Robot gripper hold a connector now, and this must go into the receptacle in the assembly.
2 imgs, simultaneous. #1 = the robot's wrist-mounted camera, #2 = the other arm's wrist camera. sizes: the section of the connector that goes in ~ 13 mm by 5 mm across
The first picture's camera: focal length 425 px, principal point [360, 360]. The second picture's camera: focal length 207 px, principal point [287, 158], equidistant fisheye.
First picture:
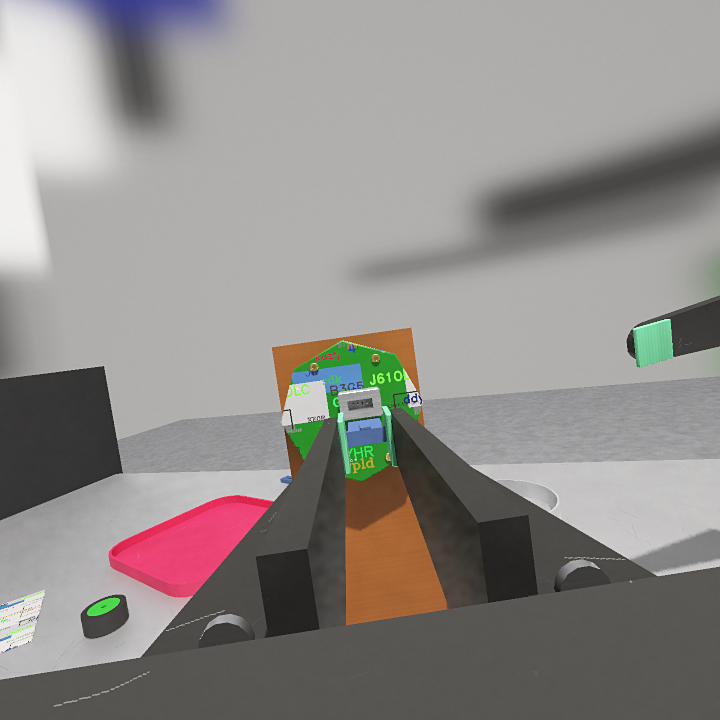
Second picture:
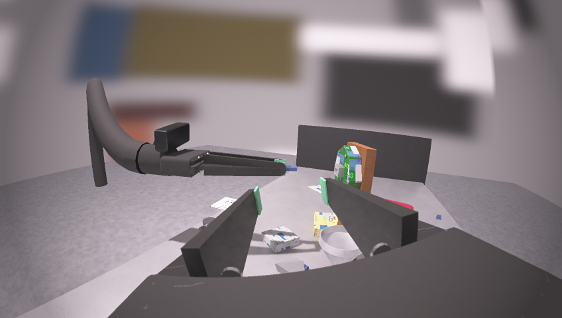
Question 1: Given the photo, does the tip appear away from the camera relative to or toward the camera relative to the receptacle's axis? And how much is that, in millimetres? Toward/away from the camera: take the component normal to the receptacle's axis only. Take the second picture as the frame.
0.0 mm
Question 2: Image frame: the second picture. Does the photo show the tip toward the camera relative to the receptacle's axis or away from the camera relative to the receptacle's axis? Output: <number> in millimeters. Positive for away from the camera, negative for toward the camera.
0.0
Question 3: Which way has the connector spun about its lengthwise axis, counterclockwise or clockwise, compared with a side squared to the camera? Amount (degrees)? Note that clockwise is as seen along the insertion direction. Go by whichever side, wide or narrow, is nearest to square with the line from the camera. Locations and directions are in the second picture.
Unclear from this view: probably between 38° clockwise and 12° counterclockwise. I'd look again from closer, or from another side.
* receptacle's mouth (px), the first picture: [360, 404]
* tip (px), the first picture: [364, 426]
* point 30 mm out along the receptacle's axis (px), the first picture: [362, 414]
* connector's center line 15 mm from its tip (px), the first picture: [366, 434]
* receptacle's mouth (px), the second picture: [336, 170]
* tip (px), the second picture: [296, 168]
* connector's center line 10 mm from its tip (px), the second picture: [289, 168]
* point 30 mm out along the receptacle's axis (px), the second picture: [315, 169]
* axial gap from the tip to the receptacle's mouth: 55.7 mm
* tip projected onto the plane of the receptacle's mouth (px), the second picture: [336, 170]
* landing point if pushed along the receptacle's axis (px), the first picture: [360, 404]
